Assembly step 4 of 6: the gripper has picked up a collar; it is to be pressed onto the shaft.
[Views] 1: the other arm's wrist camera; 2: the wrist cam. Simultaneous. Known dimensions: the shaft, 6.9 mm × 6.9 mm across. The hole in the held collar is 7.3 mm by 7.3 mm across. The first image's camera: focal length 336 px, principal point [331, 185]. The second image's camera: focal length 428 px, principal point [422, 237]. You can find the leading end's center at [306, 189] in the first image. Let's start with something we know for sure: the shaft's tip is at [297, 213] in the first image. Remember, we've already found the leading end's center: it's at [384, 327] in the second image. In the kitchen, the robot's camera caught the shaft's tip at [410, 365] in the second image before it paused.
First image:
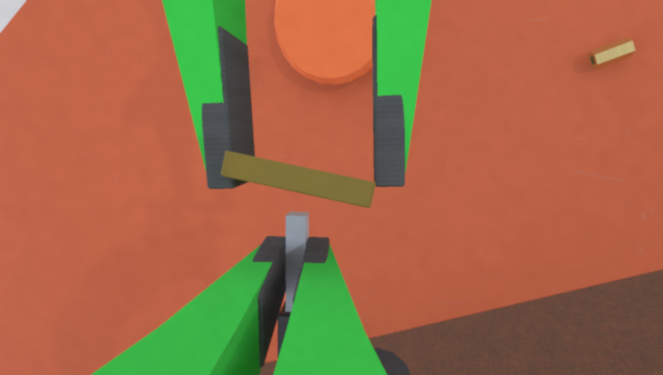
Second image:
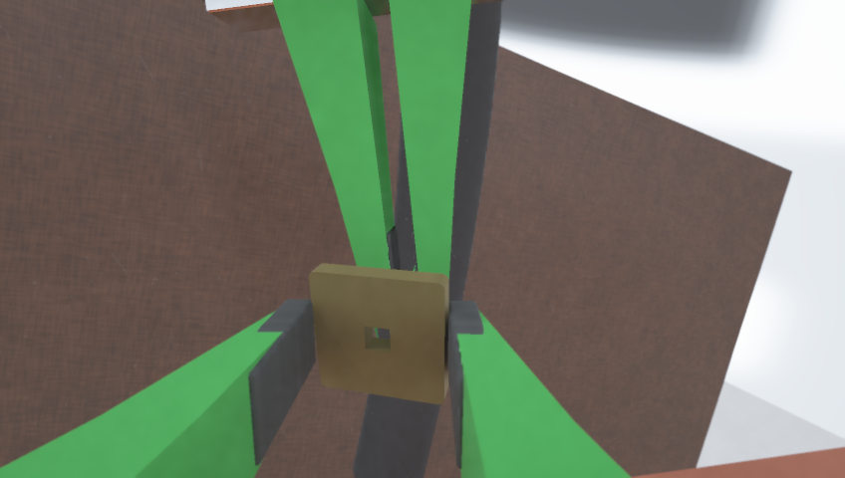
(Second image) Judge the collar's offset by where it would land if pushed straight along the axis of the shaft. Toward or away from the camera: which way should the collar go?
Away from the camera
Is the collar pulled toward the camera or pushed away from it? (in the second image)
pulled
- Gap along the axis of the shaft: 11 mm
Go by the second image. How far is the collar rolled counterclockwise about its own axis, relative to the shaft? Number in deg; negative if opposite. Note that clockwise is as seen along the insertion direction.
-1.4
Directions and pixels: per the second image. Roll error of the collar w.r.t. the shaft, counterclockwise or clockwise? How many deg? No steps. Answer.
1.4 degrees clockwise
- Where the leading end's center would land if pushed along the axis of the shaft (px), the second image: [389, 312]
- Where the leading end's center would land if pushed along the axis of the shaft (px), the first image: [305, 227]
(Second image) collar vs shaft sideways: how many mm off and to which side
10 mm, left
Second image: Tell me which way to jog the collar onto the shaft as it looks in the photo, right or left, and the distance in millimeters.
Right, 10 millimeters
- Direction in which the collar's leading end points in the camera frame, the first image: [-0.21, 0.98, 0.03]
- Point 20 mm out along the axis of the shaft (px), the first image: [298, 156]
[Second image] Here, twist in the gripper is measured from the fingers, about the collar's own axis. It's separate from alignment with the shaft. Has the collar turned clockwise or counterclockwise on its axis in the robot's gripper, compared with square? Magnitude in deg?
1.0 degrees counterclockwise
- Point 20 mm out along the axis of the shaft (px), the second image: [403, 402]
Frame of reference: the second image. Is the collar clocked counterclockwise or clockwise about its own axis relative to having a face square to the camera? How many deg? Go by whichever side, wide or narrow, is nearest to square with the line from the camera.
29.3 degrees counterclockwise
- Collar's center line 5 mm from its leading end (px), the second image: [378, 337]
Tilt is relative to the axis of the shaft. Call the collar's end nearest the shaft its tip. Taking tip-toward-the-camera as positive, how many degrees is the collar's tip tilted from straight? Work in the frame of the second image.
9.0 degrees
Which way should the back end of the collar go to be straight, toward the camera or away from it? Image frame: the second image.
Toward the camera, by 9.0°.
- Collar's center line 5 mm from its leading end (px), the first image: [309, 172]
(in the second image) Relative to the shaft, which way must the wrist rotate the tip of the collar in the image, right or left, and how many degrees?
Left, 8.3 degrees
